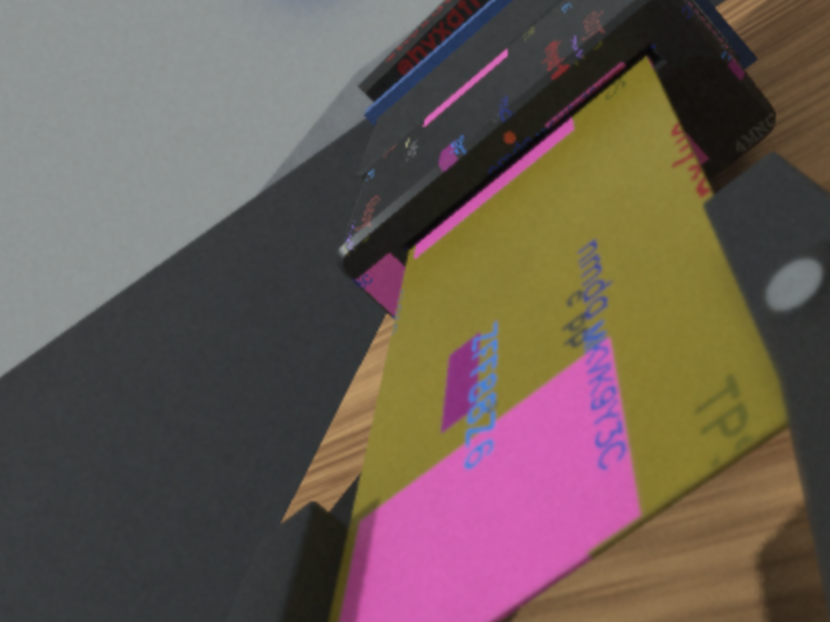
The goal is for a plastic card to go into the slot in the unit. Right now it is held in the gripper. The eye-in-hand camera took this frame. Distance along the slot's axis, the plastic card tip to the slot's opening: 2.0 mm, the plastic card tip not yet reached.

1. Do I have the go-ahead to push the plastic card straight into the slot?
Yes. It's lined up and straight, so slide it straight in.
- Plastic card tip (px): [525, 158]
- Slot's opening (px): [529, 157]
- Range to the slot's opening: 15.6 cm
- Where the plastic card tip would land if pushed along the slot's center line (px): [525, 153]
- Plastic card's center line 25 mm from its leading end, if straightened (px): [526, 229]
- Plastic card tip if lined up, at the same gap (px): [529, 162]
